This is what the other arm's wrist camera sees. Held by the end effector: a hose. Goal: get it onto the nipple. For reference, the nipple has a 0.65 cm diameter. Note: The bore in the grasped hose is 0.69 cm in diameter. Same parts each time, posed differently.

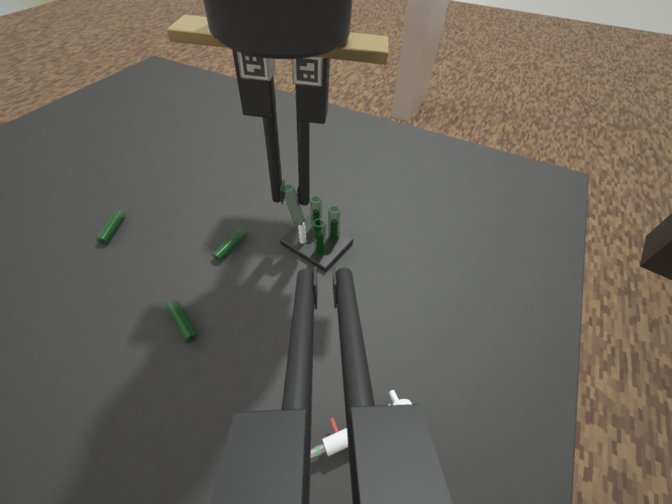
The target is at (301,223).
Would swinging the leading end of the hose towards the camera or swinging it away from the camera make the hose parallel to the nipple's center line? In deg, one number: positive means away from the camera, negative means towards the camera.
2

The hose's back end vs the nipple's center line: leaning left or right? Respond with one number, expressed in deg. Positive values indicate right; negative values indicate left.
-10

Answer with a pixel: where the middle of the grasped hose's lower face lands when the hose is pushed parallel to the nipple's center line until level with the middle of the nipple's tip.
(299,223)

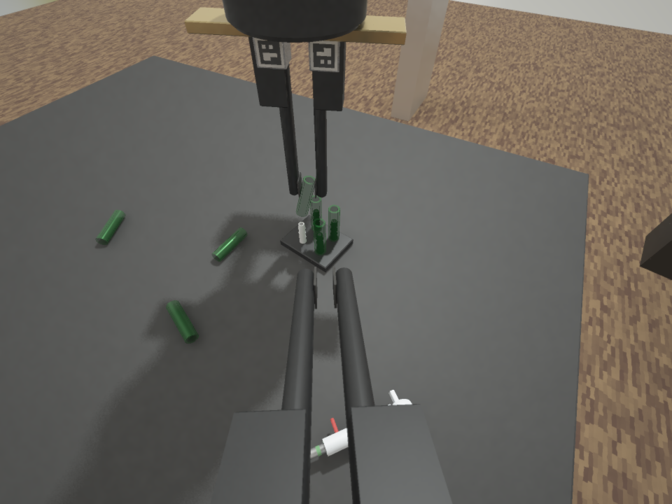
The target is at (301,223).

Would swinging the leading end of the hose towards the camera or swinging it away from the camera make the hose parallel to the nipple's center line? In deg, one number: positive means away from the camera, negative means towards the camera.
-2

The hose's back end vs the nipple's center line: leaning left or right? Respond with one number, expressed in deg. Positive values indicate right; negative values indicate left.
13

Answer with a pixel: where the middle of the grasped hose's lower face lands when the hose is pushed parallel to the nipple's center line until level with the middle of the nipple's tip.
(302,219)

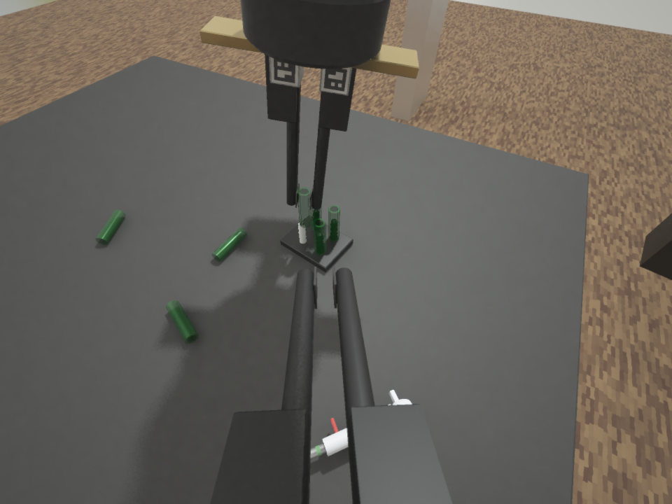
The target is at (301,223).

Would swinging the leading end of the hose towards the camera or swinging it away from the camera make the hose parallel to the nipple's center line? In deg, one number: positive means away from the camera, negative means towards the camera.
0

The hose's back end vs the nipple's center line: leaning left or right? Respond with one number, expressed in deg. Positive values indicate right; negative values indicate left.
2

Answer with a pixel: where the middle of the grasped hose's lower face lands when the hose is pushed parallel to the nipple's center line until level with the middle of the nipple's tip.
(305,224)

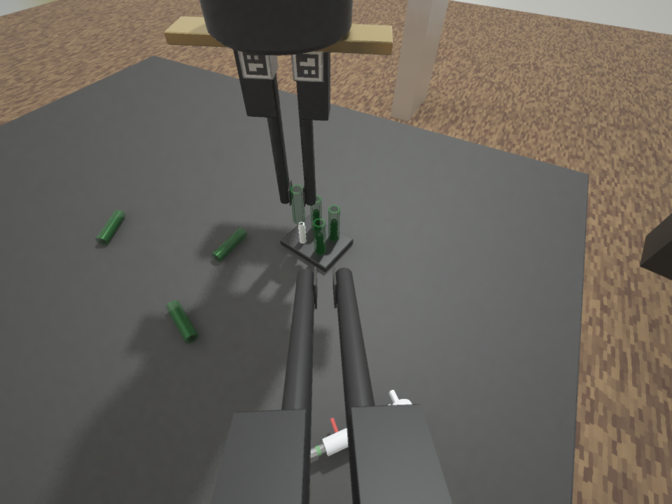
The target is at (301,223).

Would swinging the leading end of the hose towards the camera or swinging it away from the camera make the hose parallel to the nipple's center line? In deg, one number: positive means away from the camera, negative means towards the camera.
-5

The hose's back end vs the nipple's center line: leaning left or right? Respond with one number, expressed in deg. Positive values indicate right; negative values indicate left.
1

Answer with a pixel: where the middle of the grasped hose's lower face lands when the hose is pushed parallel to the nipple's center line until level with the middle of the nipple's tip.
(299,225)

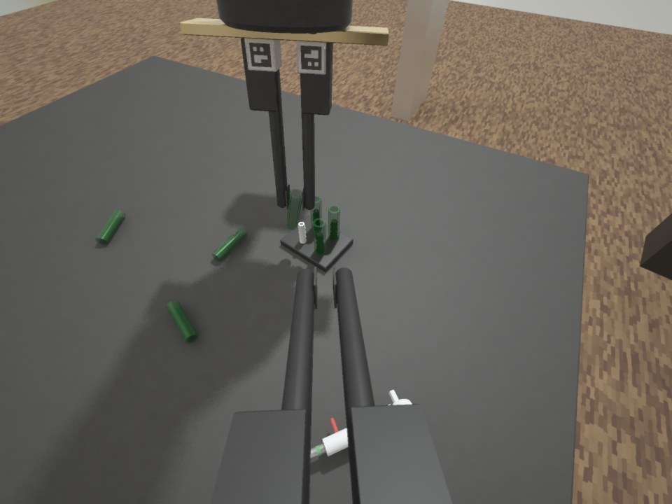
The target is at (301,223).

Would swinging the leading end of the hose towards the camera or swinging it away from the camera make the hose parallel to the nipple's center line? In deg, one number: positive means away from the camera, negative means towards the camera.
-3

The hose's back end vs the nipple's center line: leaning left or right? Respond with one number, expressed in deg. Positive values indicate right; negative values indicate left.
10

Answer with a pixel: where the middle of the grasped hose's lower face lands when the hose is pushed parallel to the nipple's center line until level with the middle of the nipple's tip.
(292,228)
